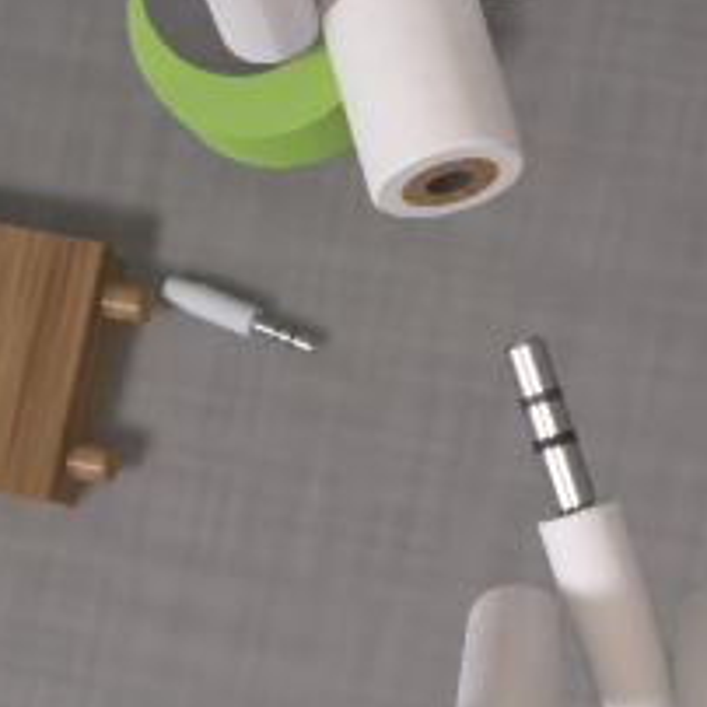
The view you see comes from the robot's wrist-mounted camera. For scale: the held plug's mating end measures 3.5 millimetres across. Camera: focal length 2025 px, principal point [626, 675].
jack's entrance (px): [450, 182]
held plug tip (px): [521, 340]
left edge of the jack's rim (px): [426, 189]
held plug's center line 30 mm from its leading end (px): [640, 699]
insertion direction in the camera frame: [-0.28, -0.95, 0.15]
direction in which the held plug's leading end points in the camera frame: [-0.31, -0.94, -0.14]
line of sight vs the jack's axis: 67 deg
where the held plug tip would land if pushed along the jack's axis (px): [473, 180]
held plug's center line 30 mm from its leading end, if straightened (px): [629, 703]

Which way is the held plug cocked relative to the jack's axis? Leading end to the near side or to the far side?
near side

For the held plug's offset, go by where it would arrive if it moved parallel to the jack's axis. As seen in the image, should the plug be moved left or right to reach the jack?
Left

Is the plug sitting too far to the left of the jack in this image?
No

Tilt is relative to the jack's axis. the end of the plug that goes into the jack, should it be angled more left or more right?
right

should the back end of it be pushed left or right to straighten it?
left
